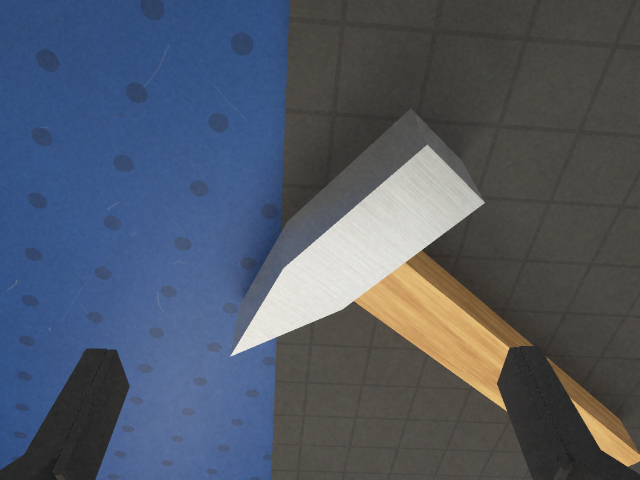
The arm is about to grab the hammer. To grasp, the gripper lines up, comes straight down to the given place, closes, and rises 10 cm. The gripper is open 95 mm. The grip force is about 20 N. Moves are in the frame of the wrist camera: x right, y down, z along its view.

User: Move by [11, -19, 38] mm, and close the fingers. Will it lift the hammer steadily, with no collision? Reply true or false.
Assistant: true

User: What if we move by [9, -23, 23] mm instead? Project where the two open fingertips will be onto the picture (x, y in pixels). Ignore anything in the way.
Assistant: [184, 270] and [502, 268]

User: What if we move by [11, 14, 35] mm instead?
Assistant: [202, 382] and [495, 380]

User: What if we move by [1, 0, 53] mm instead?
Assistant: [187, 328] and [449, 327]

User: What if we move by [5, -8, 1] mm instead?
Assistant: [144, 336] and [518, 334]
